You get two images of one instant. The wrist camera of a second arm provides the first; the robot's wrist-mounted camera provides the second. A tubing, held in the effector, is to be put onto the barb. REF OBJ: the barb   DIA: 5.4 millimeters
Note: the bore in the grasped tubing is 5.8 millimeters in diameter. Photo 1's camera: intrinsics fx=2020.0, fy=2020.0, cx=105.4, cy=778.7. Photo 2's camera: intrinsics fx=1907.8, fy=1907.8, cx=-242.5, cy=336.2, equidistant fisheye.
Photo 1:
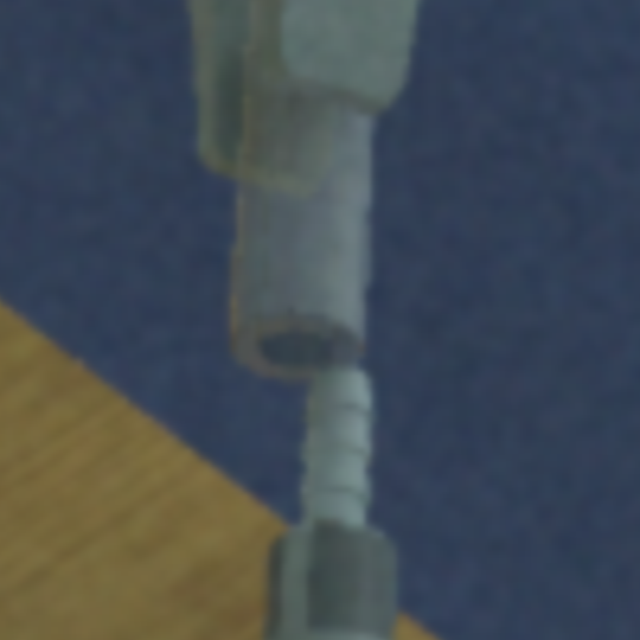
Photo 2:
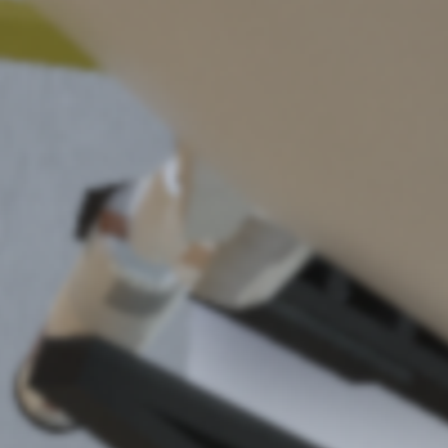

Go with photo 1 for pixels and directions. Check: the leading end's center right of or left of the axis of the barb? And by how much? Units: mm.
4 mm left
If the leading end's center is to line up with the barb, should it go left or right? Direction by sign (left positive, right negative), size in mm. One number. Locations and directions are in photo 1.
-4
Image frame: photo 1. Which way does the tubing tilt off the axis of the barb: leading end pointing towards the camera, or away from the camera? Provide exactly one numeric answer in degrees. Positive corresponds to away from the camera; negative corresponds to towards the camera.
0
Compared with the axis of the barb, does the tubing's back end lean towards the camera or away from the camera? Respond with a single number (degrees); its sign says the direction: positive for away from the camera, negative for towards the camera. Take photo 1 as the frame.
0
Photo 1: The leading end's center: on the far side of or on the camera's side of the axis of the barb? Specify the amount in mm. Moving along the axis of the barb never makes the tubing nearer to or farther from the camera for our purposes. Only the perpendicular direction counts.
4 mm to the camera's side
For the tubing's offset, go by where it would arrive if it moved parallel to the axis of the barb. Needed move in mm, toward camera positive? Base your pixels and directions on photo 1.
-4 mm
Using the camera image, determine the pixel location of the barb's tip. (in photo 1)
(340, 379)
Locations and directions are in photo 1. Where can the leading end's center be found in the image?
(296, 349)
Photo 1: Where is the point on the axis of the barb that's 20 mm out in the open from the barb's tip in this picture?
(350, 159)
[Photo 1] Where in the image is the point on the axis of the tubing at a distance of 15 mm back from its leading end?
(305, 180)
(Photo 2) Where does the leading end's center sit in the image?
(228, 240)
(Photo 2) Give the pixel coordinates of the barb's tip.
(193, 178)
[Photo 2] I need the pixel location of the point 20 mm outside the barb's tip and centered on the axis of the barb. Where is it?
(252, 82)
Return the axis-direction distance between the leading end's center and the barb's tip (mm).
0
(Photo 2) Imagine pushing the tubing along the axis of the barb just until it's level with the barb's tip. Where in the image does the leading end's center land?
(228, 241)
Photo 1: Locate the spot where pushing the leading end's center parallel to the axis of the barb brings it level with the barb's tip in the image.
(295, 351)
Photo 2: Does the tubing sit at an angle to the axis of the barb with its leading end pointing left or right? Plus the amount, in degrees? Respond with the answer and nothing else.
0 degrees
